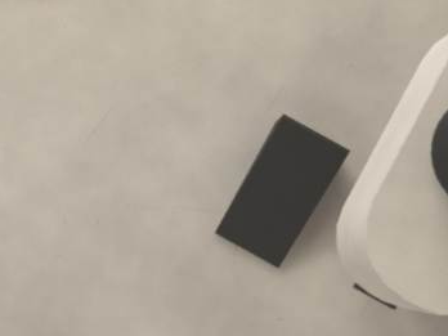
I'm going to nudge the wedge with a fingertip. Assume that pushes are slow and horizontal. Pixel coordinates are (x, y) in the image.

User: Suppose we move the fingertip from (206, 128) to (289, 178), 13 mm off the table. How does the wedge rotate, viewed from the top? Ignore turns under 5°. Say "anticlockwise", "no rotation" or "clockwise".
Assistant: no rotation
